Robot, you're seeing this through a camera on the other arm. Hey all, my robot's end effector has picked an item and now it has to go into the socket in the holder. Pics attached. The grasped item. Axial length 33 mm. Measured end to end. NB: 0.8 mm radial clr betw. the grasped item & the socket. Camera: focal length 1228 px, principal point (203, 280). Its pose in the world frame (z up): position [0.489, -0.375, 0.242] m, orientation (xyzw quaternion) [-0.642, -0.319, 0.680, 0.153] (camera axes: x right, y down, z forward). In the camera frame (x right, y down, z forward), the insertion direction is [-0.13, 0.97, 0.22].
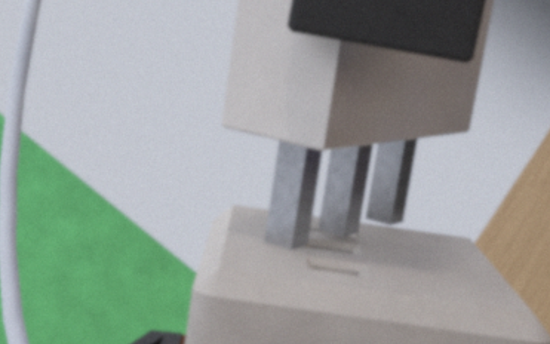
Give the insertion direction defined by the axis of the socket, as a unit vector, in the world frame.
[0.00, -0.86, -0.51]
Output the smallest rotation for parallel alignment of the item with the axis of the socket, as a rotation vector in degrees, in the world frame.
[0, -2, 3]
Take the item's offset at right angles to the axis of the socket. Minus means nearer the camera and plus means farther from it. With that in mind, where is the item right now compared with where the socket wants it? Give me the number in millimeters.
+5.9 mm
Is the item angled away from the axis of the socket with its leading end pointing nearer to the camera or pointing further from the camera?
further
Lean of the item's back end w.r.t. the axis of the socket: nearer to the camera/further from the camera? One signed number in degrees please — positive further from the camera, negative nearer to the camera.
-3
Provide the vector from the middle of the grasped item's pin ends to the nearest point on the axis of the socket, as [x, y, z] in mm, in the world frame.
[5.9, -0.2, 0.3]
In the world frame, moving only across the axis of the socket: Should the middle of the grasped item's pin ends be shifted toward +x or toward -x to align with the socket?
+x
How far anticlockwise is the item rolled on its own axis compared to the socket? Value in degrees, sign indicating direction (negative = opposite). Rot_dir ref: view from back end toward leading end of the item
-32
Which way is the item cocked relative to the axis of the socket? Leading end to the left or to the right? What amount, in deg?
0°
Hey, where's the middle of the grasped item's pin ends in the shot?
(338, 231)
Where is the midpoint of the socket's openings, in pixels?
(333, 246)
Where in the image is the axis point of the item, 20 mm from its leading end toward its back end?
(365, 66)
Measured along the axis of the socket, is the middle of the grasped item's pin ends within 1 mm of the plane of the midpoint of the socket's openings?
yes
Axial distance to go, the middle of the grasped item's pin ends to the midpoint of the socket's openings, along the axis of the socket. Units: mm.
0.8 mm
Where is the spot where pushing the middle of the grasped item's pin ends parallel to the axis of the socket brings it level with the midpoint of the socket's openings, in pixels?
(337, 237)
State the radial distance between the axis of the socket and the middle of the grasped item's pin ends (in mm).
5.9 mm
